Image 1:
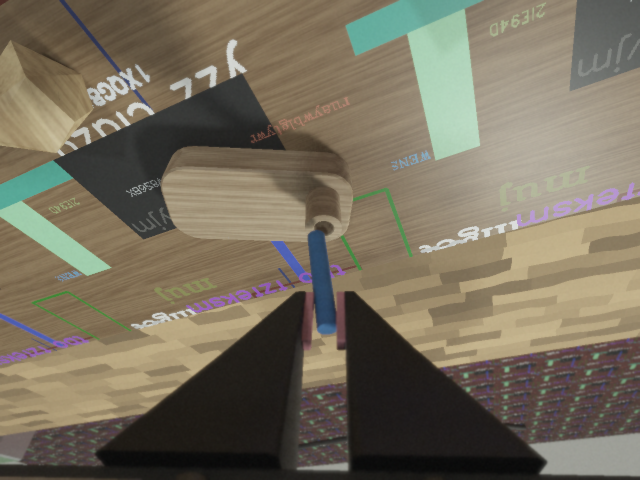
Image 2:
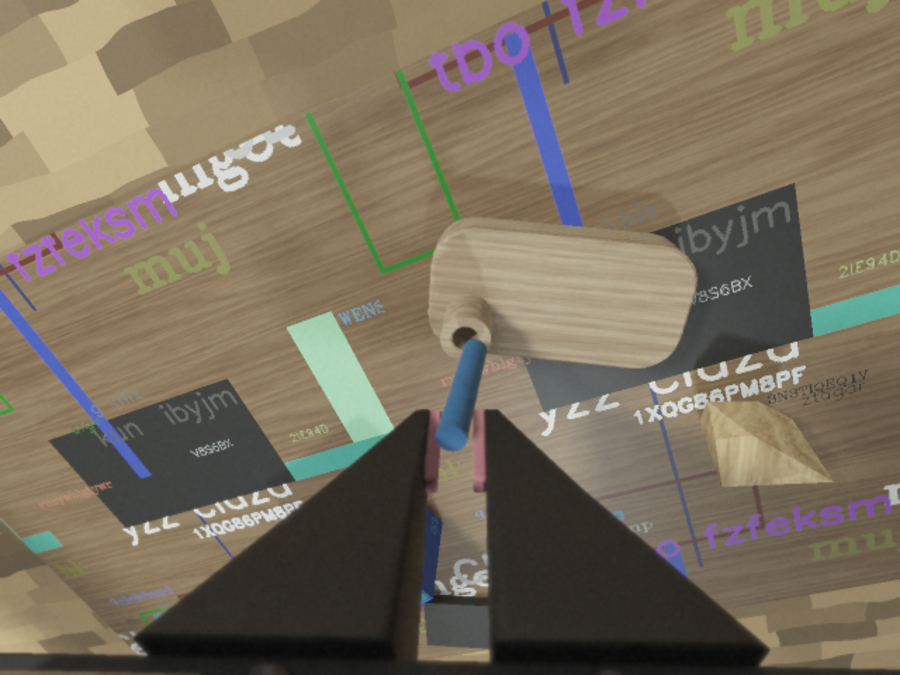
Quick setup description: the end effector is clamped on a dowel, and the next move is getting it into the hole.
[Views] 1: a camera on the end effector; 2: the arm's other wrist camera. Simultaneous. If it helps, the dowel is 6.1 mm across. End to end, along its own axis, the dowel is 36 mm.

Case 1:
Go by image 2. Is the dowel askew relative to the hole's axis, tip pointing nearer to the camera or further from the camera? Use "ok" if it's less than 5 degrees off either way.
ok
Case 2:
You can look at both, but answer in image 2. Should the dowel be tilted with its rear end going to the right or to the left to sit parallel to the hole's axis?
right
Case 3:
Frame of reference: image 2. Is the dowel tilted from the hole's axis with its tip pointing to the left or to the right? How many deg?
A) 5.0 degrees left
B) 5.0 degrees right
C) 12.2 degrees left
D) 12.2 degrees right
B
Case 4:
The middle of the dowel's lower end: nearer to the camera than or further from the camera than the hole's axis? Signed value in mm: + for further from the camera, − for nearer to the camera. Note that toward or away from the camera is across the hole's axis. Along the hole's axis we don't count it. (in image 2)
0.4
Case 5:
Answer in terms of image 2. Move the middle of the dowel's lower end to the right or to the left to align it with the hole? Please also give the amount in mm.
left, 2.8 mm
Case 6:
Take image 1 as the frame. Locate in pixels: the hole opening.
(323, 228)
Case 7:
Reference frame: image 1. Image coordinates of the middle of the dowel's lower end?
(316, 236)
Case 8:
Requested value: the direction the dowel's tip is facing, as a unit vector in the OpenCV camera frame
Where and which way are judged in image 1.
[-0.10, -0.71, 0.69]
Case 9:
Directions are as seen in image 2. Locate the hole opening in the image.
(465, 339)
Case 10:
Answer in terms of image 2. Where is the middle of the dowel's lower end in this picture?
(475, 349)
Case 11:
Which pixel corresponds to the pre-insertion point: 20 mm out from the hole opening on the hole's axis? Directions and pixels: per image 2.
(460, 379)
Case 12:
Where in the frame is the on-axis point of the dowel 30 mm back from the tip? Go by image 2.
(456, 419)
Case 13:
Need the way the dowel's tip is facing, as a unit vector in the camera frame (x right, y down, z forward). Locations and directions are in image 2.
[0.16, -0.44, 0.88]
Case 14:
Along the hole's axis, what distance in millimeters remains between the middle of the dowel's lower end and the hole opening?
4.3 mm
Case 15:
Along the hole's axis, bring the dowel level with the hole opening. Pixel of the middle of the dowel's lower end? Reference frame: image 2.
(475, 342)
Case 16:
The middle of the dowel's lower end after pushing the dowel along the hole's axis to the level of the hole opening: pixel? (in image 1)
(315, 227)
